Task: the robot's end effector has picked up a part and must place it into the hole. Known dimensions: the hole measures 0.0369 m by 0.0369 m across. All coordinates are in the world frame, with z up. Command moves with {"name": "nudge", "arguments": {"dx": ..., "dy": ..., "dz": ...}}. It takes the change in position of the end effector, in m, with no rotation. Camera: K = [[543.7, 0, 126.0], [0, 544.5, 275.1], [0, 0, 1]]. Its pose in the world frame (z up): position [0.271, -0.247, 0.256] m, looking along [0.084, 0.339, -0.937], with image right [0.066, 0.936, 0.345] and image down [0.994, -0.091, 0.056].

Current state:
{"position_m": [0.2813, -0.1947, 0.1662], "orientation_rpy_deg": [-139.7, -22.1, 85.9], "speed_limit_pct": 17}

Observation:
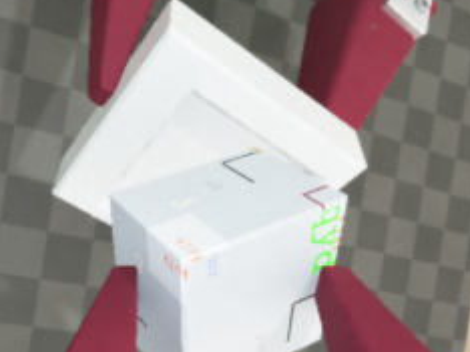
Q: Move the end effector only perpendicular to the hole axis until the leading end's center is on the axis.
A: {"name": "nudge", "arguments": {"dx": 0.0052, "dy": 0.0059, "dz": -0.0019}}
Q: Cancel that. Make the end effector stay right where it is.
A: {"name": "nudge", "arguments": {"dx": 0.0000, "dy": 0.0000, "dz": 0.0000}}
